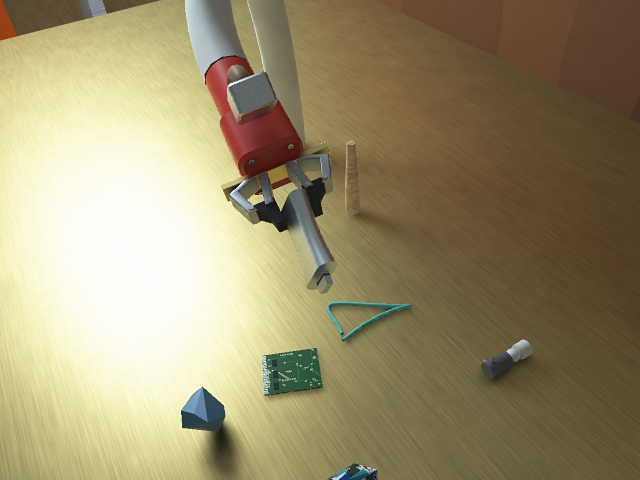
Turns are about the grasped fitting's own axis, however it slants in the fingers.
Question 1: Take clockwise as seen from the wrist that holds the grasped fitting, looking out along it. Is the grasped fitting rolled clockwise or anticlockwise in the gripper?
anticlockwise
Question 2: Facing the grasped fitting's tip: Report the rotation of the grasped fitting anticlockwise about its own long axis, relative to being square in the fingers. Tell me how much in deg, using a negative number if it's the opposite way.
-27
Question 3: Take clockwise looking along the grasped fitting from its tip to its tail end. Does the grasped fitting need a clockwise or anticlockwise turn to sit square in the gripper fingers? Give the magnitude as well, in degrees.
anticlockwise, 27 deg
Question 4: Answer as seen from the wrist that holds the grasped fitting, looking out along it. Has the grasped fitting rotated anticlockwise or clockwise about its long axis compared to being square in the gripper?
anticlockwise
